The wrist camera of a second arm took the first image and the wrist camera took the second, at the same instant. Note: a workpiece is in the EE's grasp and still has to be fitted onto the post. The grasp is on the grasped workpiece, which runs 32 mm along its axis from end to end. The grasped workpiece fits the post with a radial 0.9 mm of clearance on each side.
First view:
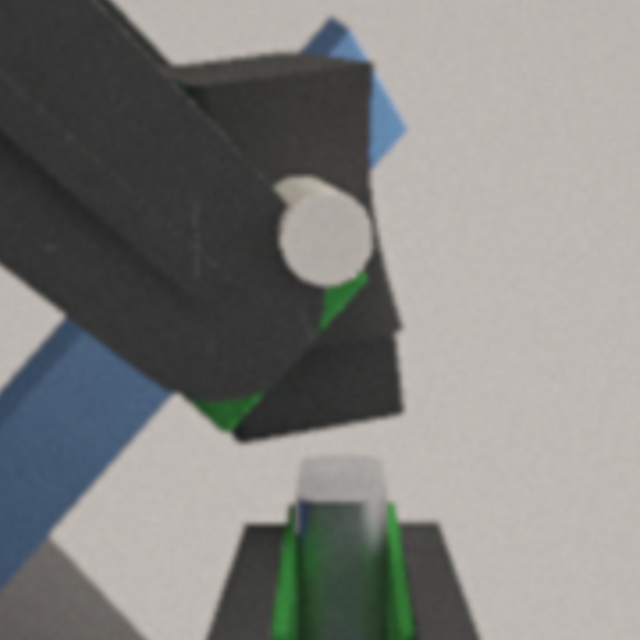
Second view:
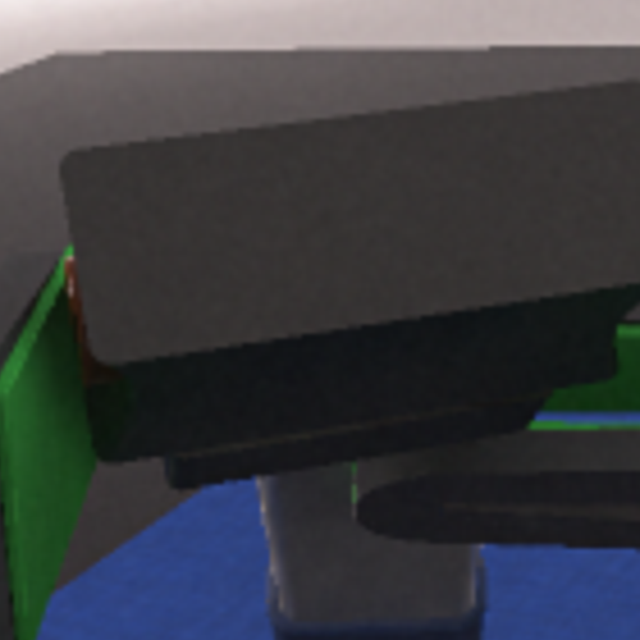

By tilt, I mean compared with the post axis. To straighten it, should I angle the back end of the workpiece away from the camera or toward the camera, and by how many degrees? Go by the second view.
Away from the camera, 7 degrees
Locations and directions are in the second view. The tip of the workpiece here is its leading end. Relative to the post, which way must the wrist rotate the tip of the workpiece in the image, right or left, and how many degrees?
Right, 8 degrees
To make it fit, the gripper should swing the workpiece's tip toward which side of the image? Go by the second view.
Right
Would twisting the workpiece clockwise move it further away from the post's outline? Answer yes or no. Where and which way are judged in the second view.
No
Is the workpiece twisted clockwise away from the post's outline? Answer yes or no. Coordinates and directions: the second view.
No
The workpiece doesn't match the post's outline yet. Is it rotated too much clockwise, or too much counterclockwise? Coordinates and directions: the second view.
It's rotated too much counterclockwise.
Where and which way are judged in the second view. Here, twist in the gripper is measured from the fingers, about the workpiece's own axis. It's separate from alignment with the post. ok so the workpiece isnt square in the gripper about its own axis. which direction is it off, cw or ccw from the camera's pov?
ccw
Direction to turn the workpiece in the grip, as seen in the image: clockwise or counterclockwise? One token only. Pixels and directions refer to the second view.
clockwise
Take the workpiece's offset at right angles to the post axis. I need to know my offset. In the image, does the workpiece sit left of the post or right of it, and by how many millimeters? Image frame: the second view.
Left of it, 3.0 mm
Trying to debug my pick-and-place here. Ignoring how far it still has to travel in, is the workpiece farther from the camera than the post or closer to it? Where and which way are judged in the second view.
Closer
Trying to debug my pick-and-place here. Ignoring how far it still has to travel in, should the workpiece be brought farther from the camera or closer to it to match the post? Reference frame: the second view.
Farther
